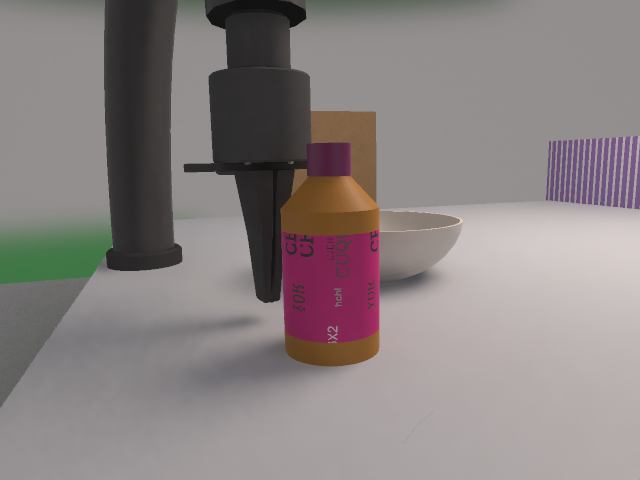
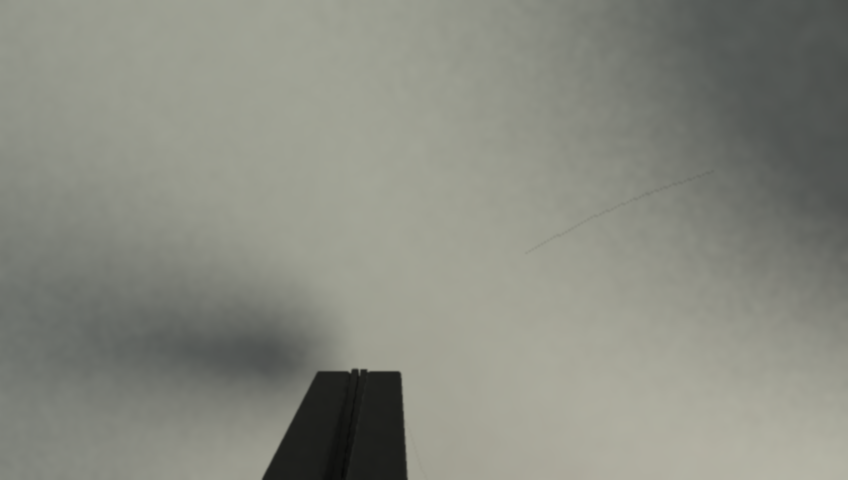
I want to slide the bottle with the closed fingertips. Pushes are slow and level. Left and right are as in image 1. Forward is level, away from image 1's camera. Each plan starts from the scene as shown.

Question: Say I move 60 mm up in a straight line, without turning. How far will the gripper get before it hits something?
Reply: All the way

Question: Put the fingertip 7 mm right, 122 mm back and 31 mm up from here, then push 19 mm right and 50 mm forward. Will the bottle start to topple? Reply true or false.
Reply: false

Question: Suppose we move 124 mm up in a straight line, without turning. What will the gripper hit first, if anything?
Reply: Nothing
